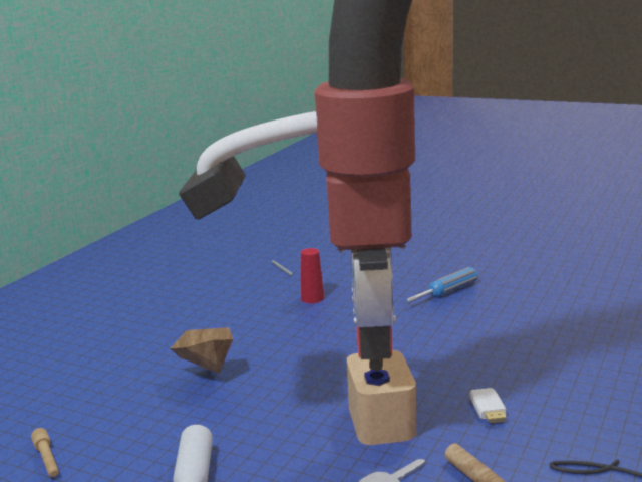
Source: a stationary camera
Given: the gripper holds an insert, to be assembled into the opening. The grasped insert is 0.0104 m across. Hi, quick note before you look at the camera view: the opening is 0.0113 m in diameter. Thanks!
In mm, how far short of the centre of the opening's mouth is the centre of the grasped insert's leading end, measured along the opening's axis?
7 mm

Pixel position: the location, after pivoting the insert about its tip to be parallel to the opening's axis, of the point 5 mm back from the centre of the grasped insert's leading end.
(375, 361)

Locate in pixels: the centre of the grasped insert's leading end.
(375, 367)

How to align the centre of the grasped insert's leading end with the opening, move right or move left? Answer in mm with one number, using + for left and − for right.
-1

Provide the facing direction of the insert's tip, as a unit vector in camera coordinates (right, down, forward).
[-0.04, 0.95, 0.32]

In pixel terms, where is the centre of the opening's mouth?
(376, 374)

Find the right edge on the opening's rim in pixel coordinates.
(384, 374)

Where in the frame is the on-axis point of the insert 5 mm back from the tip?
(376, 361)

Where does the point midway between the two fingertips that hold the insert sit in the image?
(374, 349)

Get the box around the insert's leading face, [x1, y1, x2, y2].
[369, 364, 382, 370]

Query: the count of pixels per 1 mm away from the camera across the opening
0.7
